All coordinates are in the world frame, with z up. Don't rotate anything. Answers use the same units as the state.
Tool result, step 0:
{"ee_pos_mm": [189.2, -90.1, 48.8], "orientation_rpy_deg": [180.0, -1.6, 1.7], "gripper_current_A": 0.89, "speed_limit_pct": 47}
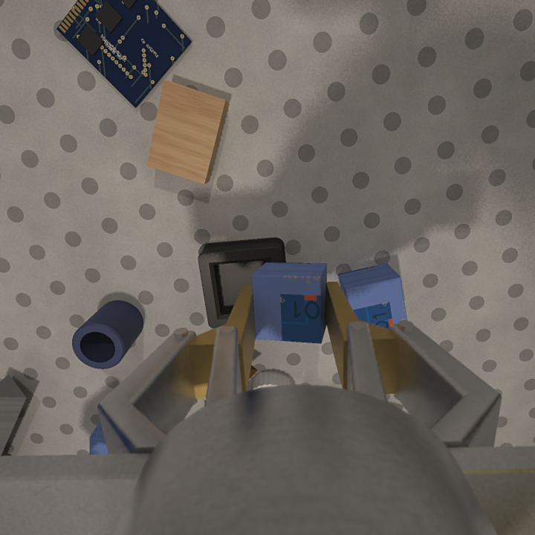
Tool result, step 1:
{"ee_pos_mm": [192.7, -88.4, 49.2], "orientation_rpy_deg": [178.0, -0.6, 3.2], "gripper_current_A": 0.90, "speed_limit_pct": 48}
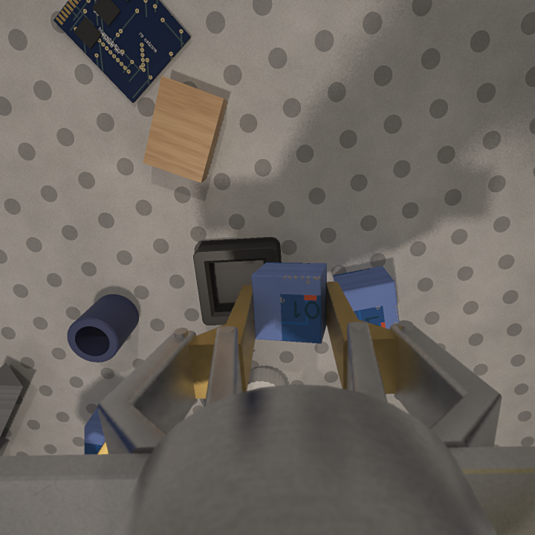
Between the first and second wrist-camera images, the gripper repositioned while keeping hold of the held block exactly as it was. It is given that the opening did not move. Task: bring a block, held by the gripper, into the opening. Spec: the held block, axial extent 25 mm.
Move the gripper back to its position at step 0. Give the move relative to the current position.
[-3.5, -1.7, -0.4]
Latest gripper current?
0.90 A
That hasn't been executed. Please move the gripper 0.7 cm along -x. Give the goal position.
[185.7, -88.4, 49.2]
